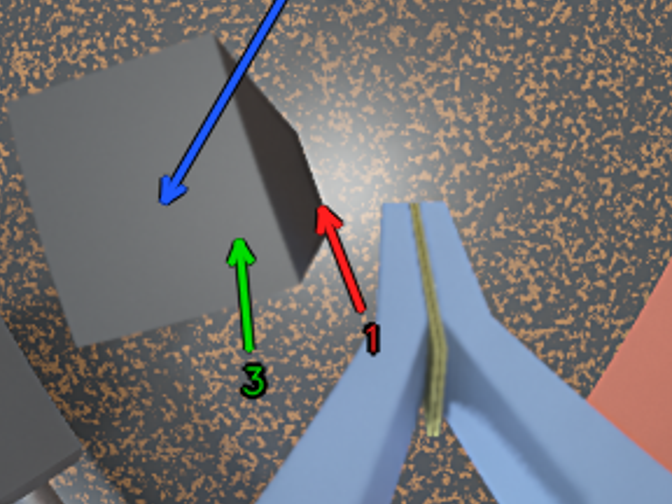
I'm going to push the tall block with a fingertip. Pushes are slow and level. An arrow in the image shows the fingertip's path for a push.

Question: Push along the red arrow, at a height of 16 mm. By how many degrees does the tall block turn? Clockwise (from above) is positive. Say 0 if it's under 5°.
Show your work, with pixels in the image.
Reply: The push goes from (360, 309) to (322, 210).
In the image, it goes mostly up.
The center of mass is at (235, 194). Projected to the push's height, it's at (264, 194).
The push's line passes right of the center of mass.
Pushing up, right of the center of mass, turns it counterclockwise.
Answer: -27
